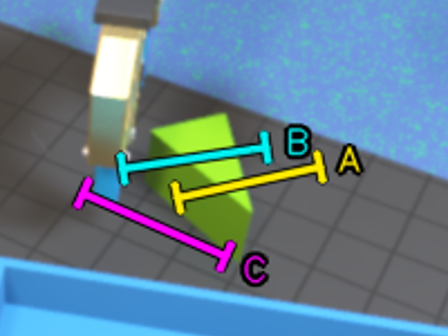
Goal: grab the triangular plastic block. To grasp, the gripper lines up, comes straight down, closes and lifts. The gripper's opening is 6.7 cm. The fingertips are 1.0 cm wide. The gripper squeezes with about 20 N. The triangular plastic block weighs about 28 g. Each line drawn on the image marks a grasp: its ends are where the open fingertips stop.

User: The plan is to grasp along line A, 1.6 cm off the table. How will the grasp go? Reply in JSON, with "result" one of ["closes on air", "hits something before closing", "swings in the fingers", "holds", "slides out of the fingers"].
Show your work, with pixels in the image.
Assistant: Open fingertips: (177, 197) and (319, 166)
Way in: clear.
The fingers overlap it by 1.4 cm from their tips.
Width at the pads: 1.8 cm
Once gripped, the pads press on it about 15° from head-on.
Weight: about 28 g
Center of mass: (203, 176), 1.0 cm horizontally from the middle of where it's gripped
The pads can hold that.
Answer: {"result": "holds"}
